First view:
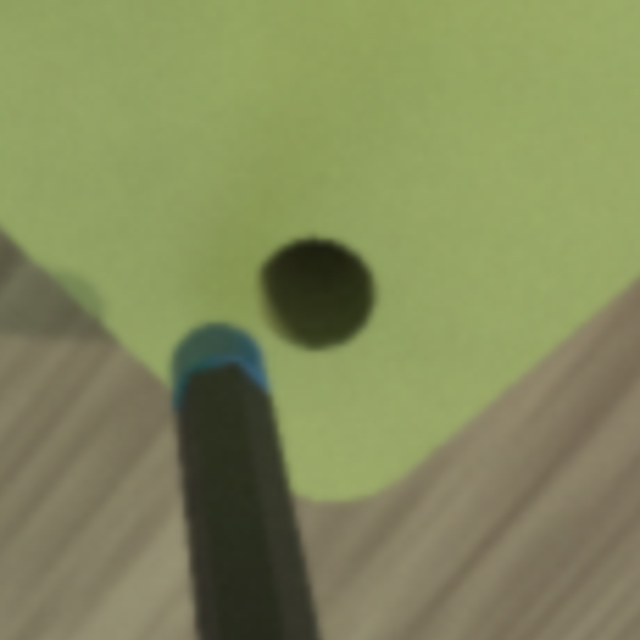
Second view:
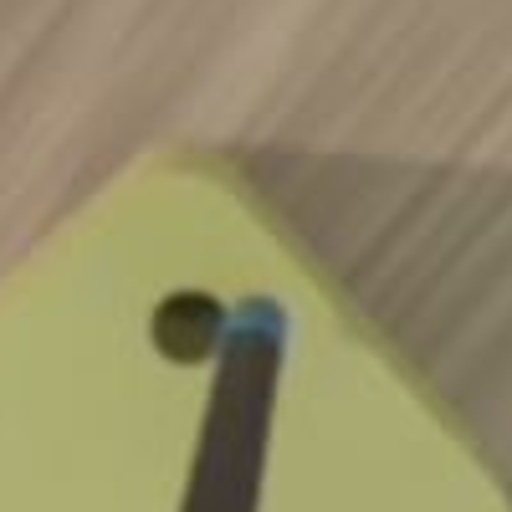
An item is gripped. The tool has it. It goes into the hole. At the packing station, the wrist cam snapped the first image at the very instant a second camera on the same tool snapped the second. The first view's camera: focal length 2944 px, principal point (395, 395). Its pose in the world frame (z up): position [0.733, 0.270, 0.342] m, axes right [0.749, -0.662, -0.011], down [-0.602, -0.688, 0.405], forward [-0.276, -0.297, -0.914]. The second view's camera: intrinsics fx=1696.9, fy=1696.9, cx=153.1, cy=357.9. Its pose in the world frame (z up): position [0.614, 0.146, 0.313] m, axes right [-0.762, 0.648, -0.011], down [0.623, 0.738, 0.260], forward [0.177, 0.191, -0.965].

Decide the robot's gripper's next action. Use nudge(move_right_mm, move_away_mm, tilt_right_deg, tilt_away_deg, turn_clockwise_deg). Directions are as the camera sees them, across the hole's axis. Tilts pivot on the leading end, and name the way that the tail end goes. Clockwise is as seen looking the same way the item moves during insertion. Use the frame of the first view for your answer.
nudge(8.7, -4.8, -6, 7, 0)

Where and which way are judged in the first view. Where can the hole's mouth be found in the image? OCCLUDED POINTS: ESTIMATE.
(315, 294)

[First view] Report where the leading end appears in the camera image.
(217, 365)

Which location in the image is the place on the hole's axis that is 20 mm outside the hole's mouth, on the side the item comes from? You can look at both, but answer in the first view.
(307, 374)

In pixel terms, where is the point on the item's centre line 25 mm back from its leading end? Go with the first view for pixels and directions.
(229, 448)

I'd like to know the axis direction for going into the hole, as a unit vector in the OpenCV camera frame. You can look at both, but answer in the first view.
[0.01, -0.41, 0.91]

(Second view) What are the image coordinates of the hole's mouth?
(190, 328)

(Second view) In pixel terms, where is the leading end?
(256, 322)

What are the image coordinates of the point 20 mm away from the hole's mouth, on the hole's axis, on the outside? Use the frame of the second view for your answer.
(191, 363)

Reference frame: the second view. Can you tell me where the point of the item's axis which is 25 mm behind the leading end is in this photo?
(243, 387)

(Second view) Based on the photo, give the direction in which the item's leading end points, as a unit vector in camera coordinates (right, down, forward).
[0.13, -0.36, 0.93]

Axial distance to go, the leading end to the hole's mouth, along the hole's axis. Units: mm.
9.8 mm

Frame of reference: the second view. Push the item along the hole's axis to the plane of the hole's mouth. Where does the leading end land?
(253, 306)

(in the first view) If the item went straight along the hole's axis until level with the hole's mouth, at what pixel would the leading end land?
(223, 326)
